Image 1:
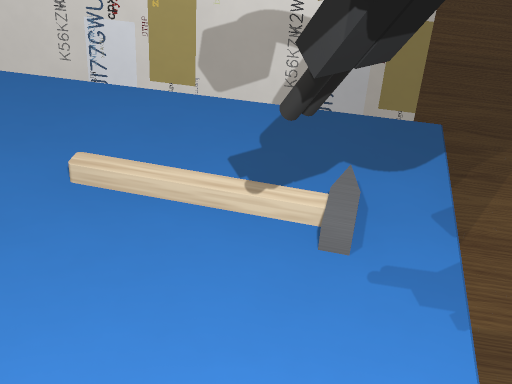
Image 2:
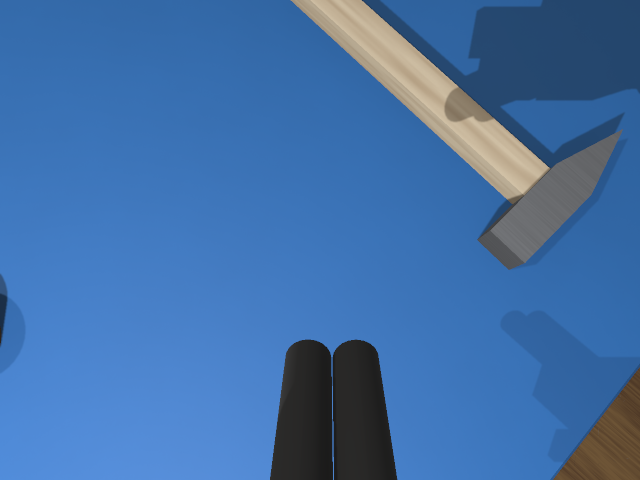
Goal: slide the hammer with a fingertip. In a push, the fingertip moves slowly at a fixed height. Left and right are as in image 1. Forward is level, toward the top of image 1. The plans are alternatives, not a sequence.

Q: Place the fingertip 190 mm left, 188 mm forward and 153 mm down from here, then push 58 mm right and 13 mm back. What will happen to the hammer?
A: It slides along with almost no turn.

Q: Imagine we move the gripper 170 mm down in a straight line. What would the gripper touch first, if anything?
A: The table

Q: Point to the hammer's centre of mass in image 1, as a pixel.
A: [321, 208]

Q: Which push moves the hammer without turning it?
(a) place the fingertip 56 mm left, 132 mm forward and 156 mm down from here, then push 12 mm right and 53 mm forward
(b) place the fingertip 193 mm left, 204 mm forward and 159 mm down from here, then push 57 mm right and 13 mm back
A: (b)
